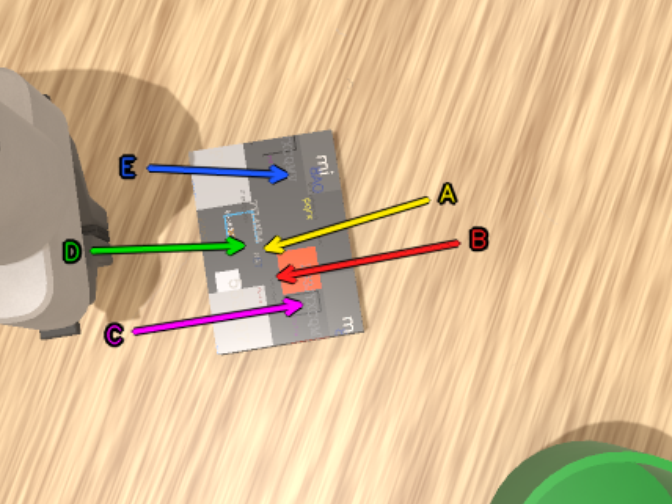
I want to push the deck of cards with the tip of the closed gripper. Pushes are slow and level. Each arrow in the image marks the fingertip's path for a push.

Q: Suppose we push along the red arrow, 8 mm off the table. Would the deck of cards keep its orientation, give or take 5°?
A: No.
